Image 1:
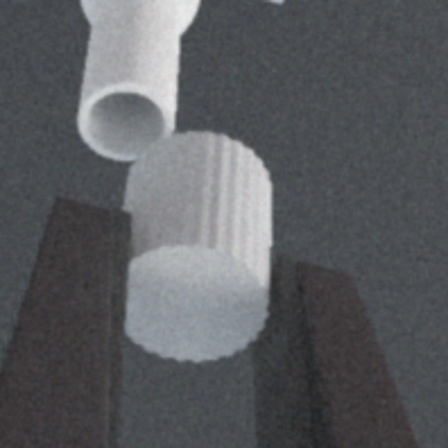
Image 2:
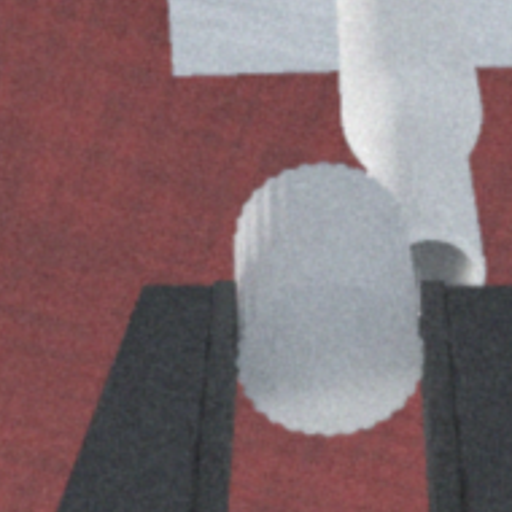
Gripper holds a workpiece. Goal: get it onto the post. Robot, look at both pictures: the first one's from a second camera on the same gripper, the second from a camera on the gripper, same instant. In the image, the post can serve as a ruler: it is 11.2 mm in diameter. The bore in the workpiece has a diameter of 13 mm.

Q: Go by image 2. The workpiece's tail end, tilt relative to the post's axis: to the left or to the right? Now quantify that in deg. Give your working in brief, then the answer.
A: Leading end at (321, 235)
10 mm back along its center line: (326, 300)
If it were straight, that would be at (323, 303)
The difference has a component of 3.0 px to the right
At about 10.56 px/mm, that's 3.0 / 10.56 = 0.3 mm
Its tail end leans asin(0.3 / 10) = 2° that way, so its leading end points to the left
Answer: right, 2 degrees

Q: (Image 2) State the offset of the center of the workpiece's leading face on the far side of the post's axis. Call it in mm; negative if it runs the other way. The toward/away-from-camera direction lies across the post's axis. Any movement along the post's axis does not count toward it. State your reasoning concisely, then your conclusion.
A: Image 2: leading end at (321, 235), post at (429, 276)
Image 1: leading end at (199, 187), post at (125, 123)
Let g be the gap along the axis, d the offset away from image 2's camera, and s the offset to the right in image 2
s ≈ -10.6 mm
In image 2 it looks -5.0 mm out along the axis: 0.64 g + 0.77 d + 0.03 s = -5.0
In image 1 it looks 6.6 mm out along the axis: 0.62 g - 0.78 d - 0.12 s = 6.6
Solving: g = 0.5 mm, d = -6.5 mm
Answer: -6.5

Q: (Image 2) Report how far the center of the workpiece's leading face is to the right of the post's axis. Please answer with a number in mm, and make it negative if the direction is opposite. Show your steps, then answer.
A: Leading end at (321, 235), post at (429, 276)
Gap along the axis ≈ 0.5 mm
Pushed straight on, it lands at (321, 232)
Its miss has a component of 104.8 px to the left
Scale that way ≈ 9.91 px/mm
Offset = 104.8 / 9.91 = 10.6 mm
Answer: -10.6

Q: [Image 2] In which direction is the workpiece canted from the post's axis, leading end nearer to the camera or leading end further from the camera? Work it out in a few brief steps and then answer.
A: If it were straight, the workpiece would be seen about 38° from end-on
It's seen about 36° from end-on
Its tail end leans 38 - 36 = 2° nearer to the camera, so its leading end points further from the camera
Answer: further
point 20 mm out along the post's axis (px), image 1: (113, 243)
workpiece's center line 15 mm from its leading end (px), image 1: (191, 281)
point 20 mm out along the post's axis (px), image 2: (446, 422)
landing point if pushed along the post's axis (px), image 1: (199, 185)
